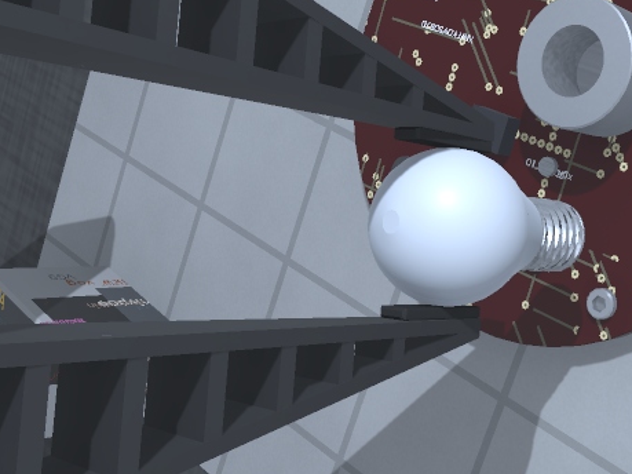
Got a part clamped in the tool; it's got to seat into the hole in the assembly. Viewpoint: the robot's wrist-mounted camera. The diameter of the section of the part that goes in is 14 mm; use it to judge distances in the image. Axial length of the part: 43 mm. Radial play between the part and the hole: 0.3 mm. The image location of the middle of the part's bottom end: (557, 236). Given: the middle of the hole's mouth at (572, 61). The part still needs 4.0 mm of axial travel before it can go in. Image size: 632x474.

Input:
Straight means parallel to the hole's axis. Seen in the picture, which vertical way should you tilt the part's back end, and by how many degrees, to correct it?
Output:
Down, 2°
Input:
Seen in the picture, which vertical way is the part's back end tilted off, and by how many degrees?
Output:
Up, 2°
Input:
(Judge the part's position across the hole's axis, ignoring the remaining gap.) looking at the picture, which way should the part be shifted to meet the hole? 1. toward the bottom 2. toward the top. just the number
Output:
2
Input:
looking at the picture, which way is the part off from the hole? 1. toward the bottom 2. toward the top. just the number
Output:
1
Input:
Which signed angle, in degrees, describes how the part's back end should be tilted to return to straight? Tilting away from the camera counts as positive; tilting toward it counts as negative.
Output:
-5°
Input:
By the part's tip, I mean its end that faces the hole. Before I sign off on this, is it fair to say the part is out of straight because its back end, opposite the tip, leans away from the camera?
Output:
Yes
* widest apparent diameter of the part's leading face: 69 px
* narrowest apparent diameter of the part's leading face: 55 px
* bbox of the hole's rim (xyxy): [541, 24, 603, 97]
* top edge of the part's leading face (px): (564, 202)
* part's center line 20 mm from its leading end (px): (490, 230)
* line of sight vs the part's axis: 37°
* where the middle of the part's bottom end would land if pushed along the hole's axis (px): (568, 236)
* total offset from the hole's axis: 35.1 mm
